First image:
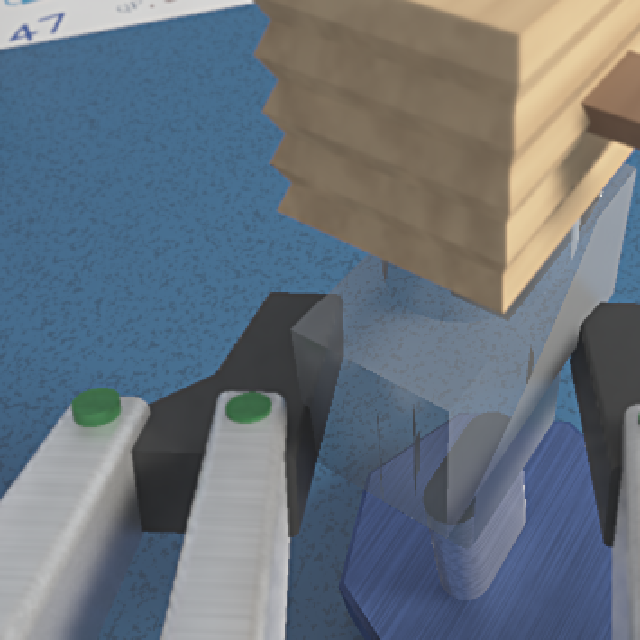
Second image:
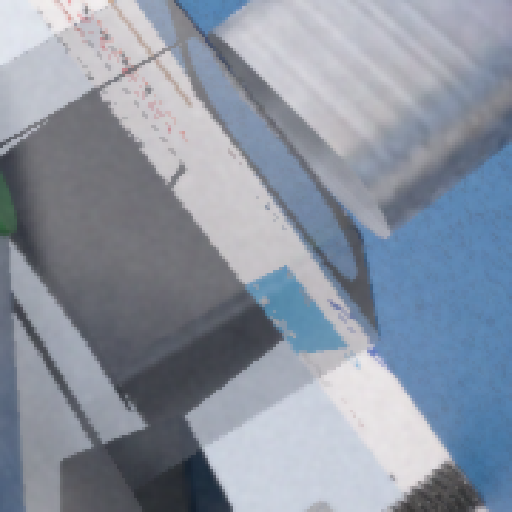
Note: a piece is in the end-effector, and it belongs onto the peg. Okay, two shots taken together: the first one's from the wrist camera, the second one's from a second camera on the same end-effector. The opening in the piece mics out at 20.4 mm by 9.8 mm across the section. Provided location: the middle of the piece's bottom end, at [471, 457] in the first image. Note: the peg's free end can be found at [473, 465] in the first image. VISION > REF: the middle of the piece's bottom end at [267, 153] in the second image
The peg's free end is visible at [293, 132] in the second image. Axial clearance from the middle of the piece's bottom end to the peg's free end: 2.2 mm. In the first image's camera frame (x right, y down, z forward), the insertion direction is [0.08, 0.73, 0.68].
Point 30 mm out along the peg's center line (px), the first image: [455, 327]
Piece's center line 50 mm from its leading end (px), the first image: [485, 169]
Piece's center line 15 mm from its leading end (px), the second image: [67, 270]
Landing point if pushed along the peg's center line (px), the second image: [294, 133]
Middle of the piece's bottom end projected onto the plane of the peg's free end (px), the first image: [472, 465]

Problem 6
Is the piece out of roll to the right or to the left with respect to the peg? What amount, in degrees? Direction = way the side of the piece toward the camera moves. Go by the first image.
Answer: 0°

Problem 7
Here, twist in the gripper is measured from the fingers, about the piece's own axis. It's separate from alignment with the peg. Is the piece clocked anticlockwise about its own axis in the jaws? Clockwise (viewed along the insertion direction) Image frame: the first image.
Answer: No

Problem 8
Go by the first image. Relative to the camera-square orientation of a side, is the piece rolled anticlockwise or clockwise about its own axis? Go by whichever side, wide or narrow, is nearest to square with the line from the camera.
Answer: Clockwise

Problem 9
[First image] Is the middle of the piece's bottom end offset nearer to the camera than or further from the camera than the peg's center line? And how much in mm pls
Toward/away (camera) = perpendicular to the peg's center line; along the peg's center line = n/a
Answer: 0 mm

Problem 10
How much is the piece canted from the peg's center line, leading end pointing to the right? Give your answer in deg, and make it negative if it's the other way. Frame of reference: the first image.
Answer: -6

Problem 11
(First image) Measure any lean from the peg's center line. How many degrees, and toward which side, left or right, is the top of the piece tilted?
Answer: 6 degrees, right

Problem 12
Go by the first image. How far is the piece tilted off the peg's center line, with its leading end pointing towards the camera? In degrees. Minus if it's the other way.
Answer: 2

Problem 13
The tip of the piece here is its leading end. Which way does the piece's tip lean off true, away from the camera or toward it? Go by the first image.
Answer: Toward

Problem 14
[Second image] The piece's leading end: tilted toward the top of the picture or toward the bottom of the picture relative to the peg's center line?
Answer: Down

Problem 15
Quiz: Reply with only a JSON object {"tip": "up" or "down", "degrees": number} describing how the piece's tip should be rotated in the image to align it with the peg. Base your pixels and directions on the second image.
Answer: {"tip": "up", "degrees": 6}
